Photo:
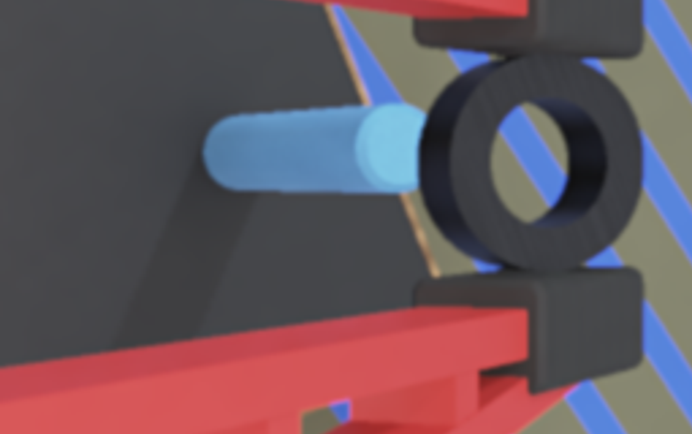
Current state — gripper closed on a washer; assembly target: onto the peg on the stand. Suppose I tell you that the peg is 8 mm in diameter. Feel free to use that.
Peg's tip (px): [401, 148]
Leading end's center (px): [511, 162]
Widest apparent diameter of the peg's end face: 72 px
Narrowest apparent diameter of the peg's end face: 67 px
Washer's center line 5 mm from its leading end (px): [541, 162]
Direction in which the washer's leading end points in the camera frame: [-0.49, 0.00, 0.87]
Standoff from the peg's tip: 29.0 mm
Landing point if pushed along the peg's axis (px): [367, 164]
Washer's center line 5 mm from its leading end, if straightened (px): [541, 162]
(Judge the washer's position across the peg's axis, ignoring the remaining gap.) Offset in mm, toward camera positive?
3.2 mm
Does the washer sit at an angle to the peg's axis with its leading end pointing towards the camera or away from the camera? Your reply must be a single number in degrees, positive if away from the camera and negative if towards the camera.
0
